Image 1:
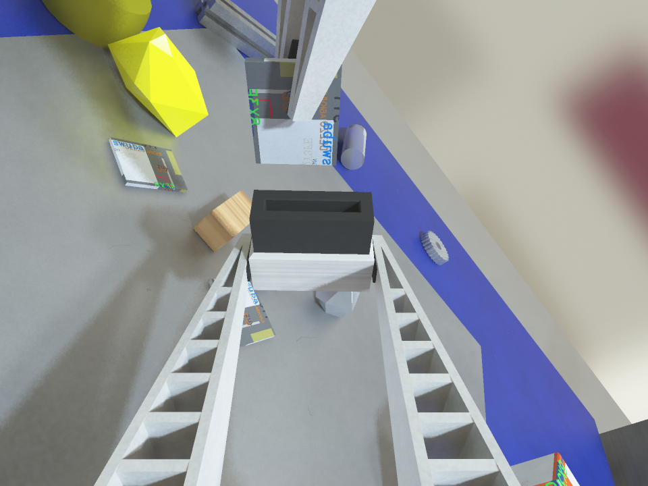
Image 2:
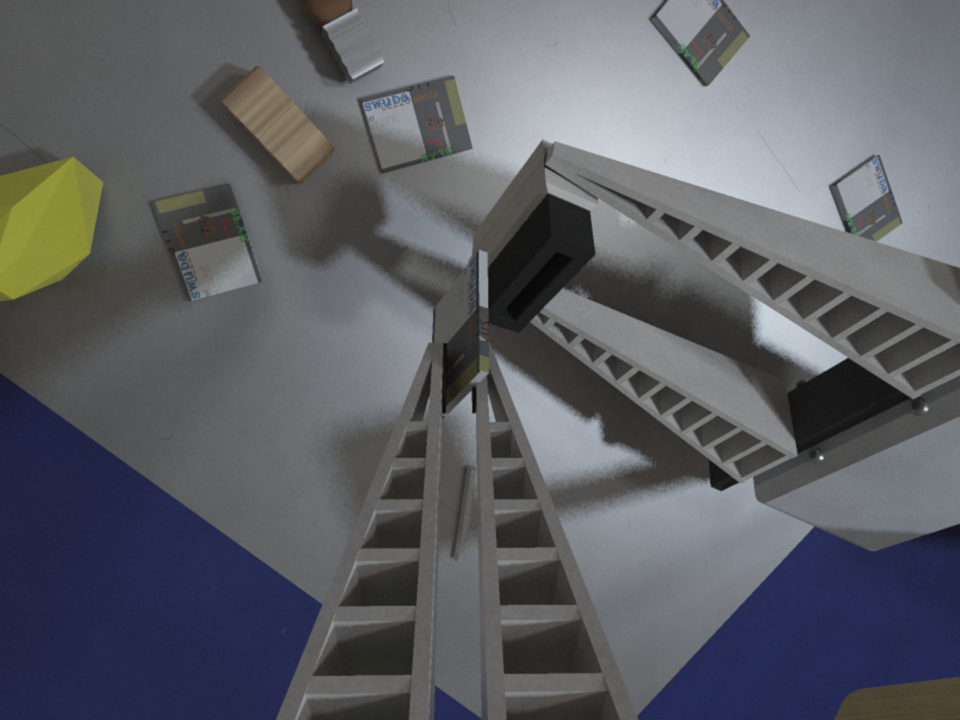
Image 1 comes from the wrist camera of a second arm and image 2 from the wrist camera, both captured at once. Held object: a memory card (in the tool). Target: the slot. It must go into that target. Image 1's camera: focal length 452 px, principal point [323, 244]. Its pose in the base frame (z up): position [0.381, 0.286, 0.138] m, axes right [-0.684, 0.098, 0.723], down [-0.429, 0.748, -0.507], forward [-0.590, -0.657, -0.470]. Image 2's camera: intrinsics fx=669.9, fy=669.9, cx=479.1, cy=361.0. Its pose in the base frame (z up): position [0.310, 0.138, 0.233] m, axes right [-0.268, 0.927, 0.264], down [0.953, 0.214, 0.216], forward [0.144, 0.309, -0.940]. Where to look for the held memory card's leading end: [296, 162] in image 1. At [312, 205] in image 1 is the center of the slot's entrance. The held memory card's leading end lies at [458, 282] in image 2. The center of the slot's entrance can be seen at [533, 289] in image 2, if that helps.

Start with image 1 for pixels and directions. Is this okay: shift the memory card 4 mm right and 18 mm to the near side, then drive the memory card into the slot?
Yes. It's already straight, so go ahead.
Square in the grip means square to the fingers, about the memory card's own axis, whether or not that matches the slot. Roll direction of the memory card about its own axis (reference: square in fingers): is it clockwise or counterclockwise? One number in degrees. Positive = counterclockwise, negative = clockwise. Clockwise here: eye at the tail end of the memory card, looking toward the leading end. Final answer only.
-26
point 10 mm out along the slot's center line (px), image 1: [312, 177]
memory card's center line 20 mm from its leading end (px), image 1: [294, 103]
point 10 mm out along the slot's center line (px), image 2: [535, 322]
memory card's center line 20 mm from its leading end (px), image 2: [457, 352]
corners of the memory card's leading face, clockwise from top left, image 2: [478, 249], [487, 252], [441, 311], [433, 309]
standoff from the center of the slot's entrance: 1 mm
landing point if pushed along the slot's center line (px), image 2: [458, 279]
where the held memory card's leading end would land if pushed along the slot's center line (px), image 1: [296, 164]
